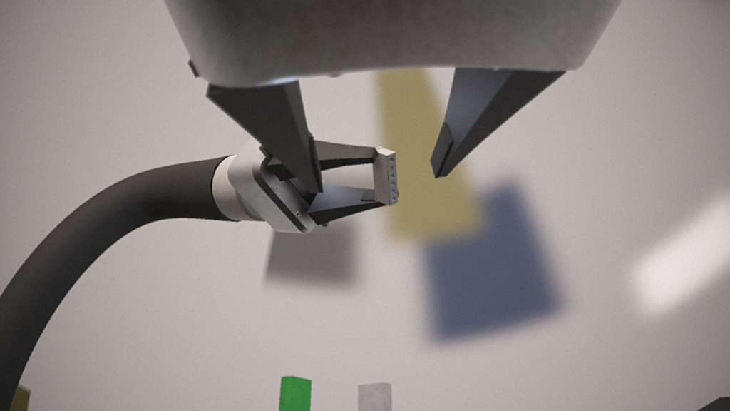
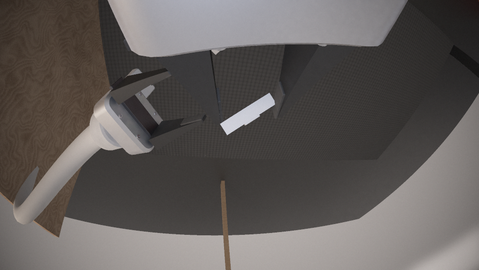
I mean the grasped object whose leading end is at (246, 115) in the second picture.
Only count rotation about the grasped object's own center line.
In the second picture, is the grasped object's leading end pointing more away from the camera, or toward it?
away
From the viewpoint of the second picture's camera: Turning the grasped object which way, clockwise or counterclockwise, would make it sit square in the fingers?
clockwise
